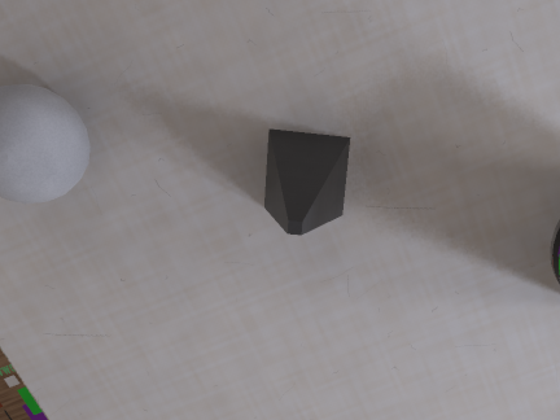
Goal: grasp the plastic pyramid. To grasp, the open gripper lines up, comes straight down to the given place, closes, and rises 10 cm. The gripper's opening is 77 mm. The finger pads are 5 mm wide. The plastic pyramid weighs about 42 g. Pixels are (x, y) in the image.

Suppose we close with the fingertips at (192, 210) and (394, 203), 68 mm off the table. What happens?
It's held firmly, and lifts cleanly.
